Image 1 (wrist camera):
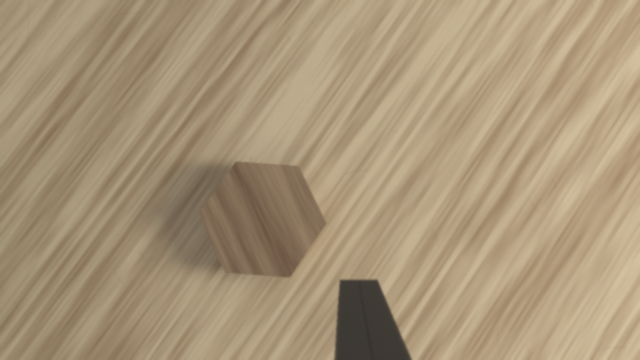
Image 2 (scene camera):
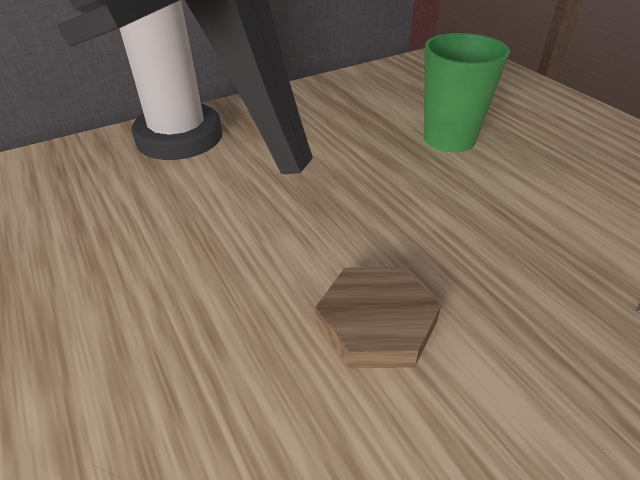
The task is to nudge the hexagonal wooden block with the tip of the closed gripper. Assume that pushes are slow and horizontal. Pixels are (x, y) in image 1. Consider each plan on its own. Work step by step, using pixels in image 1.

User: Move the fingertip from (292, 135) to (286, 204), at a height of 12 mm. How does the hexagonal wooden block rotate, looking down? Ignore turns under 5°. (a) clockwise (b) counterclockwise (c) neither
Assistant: Center of mass: (264, 218)
Looking along the push, its line passes 14 mm left of the center of mass.
Pushing on the left turns it clockwise.
Answer: a

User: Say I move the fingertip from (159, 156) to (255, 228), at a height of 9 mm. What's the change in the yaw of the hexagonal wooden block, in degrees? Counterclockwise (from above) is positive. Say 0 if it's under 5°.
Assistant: Center of mass: (264, 218)
Looking along the push, its line passes 8 mm right of the center of mass.
Pushing on the right turns it counterclockwise.
Answer: 26

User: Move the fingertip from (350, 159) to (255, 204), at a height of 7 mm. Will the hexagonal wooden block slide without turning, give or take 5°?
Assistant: Center of mass: (264, 218)
Looking along the push, its line passes 11 mm right of the center of mass.
Pushing on the right turns it counterclockwise.
Answer: No.

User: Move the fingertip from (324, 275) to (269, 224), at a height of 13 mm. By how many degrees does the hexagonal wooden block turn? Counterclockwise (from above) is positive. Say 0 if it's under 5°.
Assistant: Center of mass: (264, 218)
The line of the push goes through the center of mass.
That leaves almost no lever to turn it.
Answer: 0

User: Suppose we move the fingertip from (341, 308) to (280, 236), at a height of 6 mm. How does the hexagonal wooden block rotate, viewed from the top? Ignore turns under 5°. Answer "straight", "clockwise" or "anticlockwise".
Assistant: Center of mass: (264, 218)
The line of the push goes through the center of mass.
That leaves almost no lever to turn it.
Answer: straight

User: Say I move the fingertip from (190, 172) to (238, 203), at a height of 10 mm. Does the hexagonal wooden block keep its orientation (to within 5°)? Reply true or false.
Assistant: Center of mass: (264, 218)
The line of the push goes through the center of mass.
That leaves almost no lever to turn it.
Answer: true

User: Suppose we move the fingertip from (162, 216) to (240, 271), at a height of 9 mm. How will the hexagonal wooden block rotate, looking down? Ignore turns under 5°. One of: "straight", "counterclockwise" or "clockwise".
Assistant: Center of mass: (264, 218)
Looking along the push, its line passes 37 mm right of the center of mass.
Pushing on the right turns it counterclockwise.
Answer: counterclockwise

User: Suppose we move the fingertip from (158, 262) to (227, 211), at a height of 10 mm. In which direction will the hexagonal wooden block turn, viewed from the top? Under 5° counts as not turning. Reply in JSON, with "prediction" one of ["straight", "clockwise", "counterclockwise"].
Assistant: Center of mass: (264, 218)
Looking along the push, its line passes 19 mm left of the center of mass.
Pushing on the left turns it clockwise.
Answer: {"prediction": "clockwise"}
